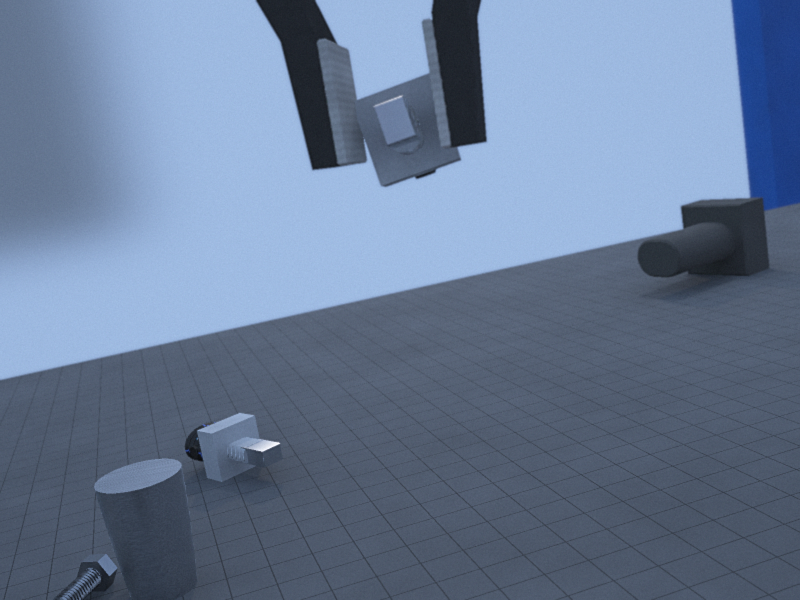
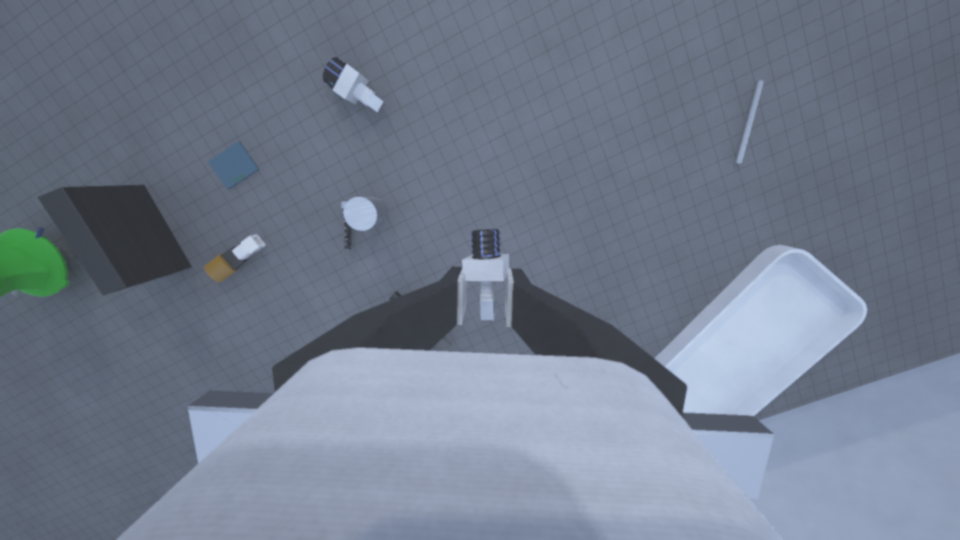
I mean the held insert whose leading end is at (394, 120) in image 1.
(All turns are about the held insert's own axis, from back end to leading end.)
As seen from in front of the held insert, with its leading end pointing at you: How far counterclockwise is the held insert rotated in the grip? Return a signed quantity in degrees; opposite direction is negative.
+11
